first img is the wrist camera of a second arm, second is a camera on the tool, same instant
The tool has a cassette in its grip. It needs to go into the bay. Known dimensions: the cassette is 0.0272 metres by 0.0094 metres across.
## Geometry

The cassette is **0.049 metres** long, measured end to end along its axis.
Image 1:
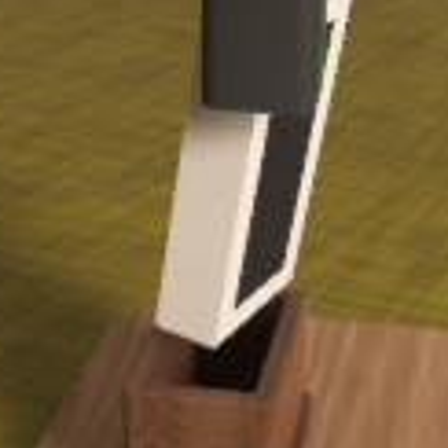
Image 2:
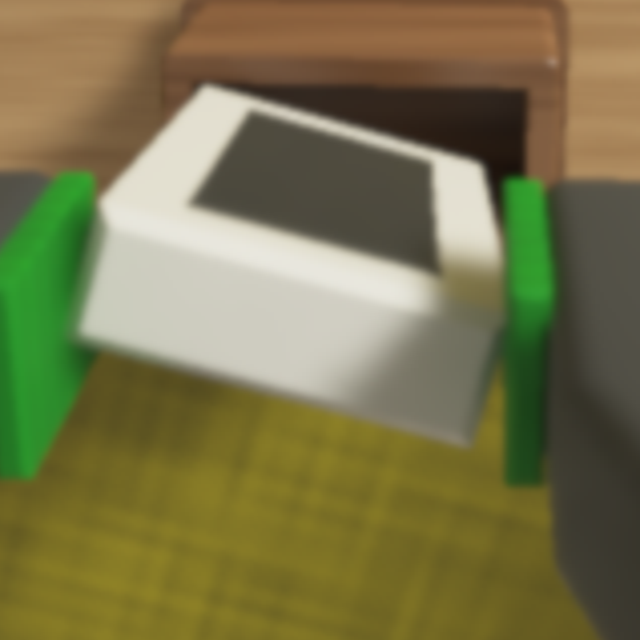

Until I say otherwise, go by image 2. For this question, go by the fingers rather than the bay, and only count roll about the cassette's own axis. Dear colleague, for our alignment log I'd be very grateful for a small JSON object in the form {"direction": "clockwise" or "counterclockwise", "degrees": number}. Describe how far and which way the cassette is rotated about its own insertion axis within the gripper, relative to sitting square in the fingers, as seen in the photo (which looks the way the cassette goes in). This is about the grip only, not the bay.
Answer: {"direction": "clockwise", "degrees": 16.1}
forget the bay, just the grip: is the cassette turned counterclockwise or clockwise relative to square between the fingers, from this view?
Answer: clockwise
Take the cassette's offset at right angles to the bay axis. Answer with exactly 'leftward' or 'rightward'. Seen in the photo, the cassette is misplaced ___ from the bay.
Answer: leftward
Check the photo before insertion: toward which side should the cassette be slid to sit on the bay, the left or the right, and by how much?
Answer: The right, 2.6 mm
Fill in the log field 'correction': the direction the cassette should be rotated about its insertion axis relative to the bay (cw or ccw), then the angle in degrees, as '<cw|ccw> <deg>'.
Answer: ccw 16.3
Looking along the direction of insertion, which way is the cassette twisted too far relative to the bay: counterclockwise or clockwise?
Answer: clockwise
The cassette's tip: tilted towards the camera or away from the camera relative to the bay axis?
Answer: away
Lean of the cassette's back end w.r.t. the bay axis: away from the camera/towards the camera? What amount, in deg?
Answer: 9.3° towards
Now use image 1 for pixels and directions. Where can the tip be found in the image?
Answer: [225, 307]
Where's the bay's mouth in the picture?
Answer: [222, 336]
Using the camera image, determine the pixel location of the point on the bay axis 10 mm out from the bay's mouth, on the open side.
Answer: [222, 275]
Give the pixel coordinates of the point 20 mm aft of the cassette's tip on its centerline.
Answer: [247, 186]
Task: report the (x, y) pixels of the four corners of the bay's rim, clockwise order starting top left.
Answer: [193, 286], [287, 295], [255, 393], [146, 382]
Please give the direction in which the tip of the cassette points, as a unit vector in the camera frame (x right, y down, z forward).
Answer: [-0.21, 0.82, 0.53]
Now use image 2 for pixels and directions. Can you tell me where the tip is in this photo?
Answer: [330, 169]
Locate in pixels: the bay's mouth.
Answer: [360, 157]
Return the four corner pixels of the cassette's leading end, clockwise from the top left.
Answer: [215, 98], [464, 170], [443, 238], [195, 168]
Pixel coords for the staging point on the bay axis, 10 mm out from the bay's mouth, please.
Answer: [351, 195]
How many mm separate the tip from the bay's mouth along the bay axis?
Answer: 3.6 mm
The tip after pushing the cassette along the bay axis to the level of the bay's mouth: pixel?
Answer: [334, 156]
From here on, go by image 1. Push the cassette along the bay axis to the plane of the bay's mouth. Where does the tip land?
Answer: [225, 328]
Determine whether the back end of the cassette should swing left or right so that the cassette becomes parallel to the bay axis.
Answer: left
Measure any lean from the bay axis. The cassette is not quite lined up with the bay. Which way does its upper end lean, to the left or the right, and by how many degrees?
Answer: To the right, 8.3°
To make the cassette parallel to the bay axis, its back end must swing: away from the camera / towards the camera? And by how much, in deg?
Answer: 4.4° away
